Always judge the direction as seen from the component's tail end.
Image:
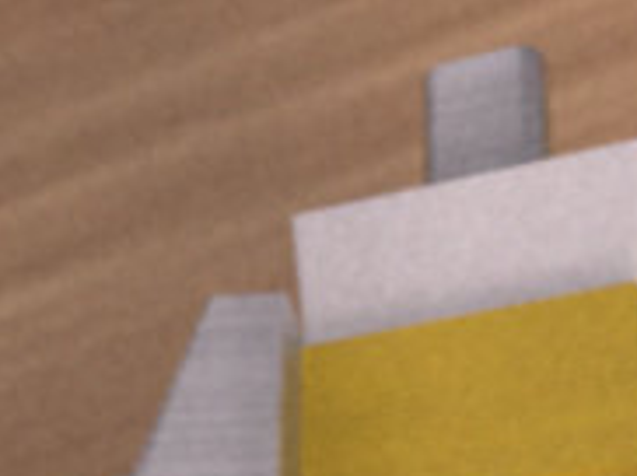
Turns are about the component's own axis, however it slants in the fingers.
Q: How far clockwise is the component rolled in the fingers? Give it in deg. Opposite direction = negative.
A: -21
